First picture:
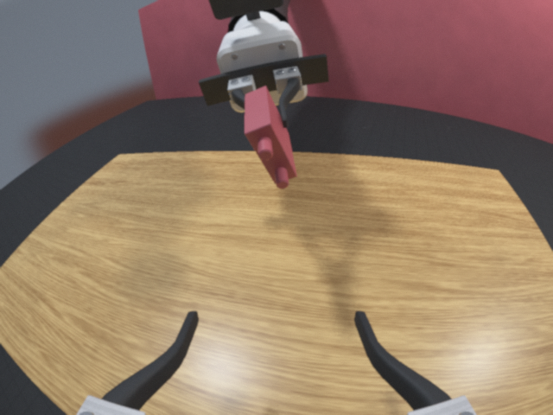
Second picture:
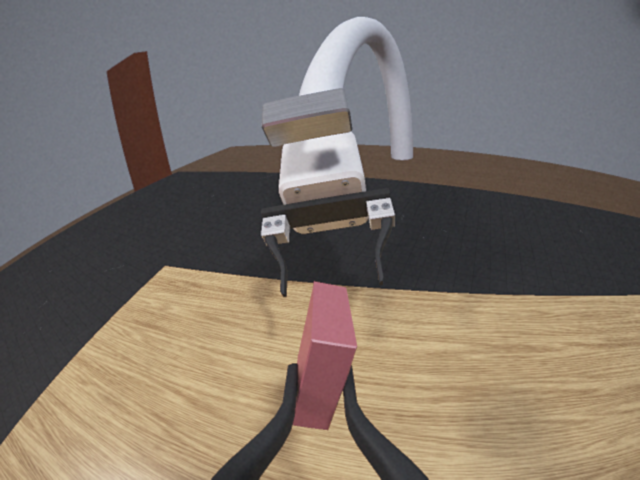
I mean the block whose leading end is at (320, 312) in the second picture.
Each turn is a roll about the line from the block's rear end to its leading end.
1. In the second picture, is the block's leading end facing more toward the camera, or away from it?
away
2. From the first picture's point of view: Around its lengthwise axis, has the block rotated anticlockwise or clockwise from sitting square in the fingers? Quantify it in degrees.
anticlockwise, 12°
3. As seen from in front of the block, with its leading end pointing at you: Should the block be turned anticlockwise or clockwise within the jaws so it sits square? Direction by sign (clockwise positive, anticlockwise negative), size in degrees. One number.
12
